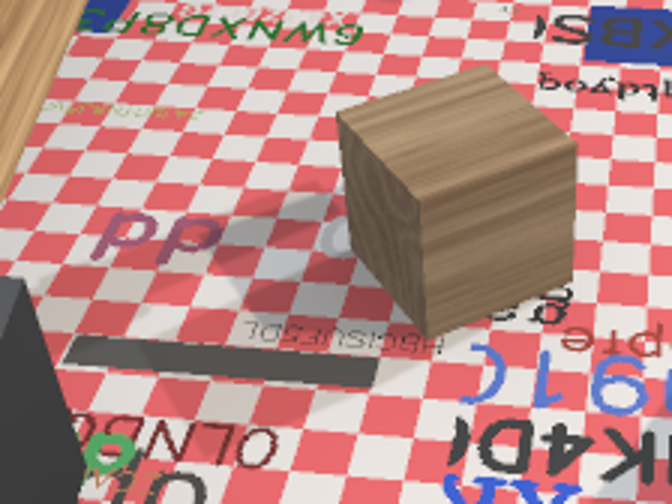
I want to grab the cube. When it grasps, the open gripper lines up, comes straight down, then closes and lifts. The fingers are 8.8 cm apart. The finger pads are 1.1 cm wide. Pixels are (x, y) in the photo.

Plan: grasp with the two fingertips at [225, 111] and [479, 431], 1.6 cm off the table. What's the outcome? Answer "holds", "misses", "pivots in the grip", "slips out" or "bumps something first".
misses
